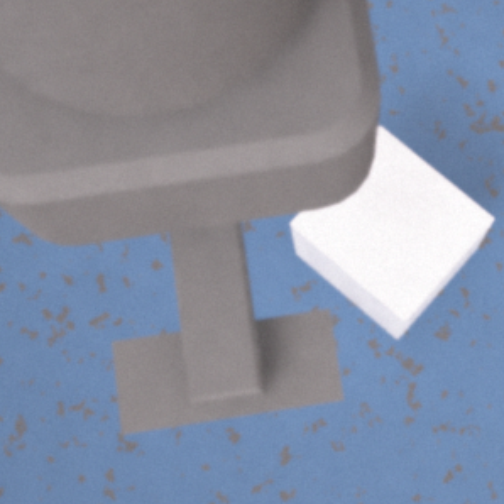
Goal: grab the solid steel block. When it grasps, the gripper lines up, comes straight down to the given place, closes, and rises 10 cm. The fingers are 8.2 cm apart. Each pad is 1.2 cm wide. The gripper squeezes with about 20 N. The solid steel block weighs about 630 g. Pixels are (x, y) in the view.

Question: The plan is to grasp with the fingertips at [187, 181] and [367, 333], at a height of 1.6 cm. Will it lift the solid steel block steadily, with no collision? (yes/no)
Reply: no
